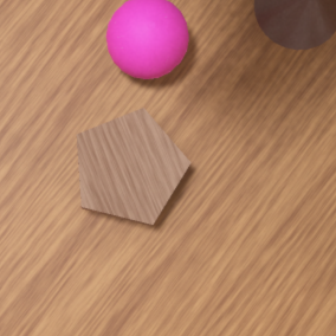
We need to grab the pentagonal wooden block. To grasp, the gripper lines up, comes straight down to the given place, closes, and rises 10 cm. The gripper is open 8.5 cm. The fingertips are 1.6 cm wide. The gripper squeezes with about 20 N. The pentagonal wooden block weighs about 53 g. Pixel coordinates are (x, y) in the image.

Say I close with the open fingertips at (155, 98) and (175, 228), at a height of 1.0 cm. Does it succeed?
No
